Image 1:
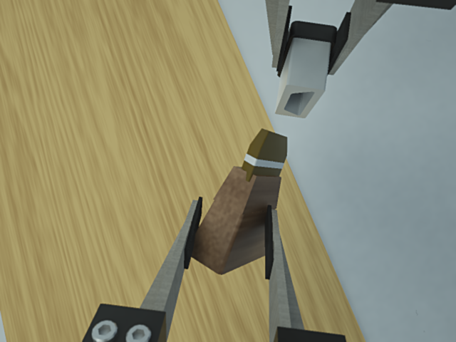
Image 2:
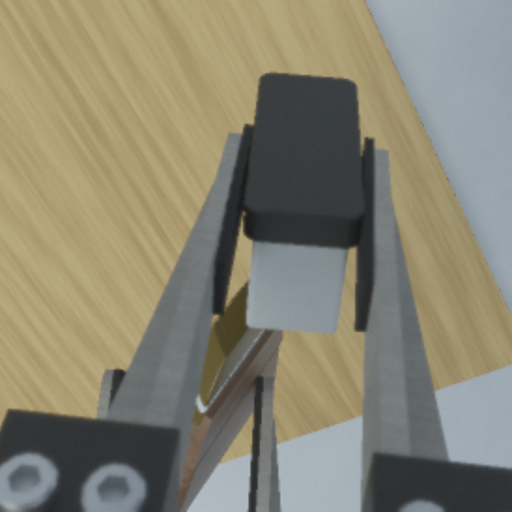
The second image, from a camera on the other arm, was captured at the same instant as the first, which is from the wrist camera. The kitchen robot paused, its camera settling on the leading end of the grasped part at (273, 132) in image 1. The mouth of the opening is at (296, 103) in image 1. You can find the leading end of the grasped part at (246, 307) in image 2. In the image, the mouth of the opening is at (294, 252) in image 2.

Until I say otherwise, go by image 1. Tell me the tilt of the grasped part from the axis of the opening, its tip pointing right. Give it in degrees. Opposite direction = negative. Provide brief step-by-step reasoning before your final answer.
Tip at (273, 132)
50 mm back along its center line: (232, 244)
If it were straight, that would be at (254, 258)
The difference has a component of 26.2 px left
At about 2.49 px/mm, that's 26.2 / 2.49 = 10.5 mm
Its tail end leans asin(10.5 / 50) = 12° that way, so its tip points right
=> +12
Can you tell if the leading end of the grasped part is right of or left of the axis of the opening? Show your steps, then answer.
Tip at (273, 132), opening at (296, 103)
Gap along the axis ≈ 13.3 mm
Pushed straight in, it lands at (278, 100)
Its miss has a component of 18.8 px left
Scale that way ≈ 2.49 px/mm
Offset = 18.8 / 2.49 = 7.6 mm
=> left
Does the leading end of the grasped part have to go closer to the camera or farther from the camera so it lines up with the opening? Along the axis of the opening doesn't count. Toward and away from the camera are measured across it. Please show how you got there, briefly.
Image 1: tip at (273, 132), opening at (296, 103)
Image 2: tip at (246, 307), opening at (294, 252)
Let g be the gap along the axis, d the offset away from image 1's camera, and s the offset to the right in image 1
s ≈ -7.5 mm
In image 1 it looks 12.1 mm out along the axis: 0.94 g + 0.34 d + 0.01 s = 12.1
In image 2 it looks 10.3 mm out along the axis: 0.75 g - 0.67 d + 0.04 s = 10.3
Solving: g = 13.3 mm, d = -0.9 mm
=> farther
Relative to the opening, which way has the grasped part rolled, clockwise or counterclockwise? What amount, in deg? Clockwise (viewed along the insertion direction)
counterclockwise, 27°
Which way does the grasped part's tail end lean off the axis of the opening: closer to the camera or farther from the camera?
farther
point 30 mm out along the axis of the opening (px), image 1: (286, 176)
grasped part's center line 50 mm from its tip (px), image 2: (197, 416)
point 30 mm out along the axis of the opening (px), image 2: (281, 374)
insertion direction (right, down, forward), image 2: [0.08, -0.86, -0.50]
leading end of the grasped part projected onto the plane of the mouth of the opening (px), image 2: (250, 249)
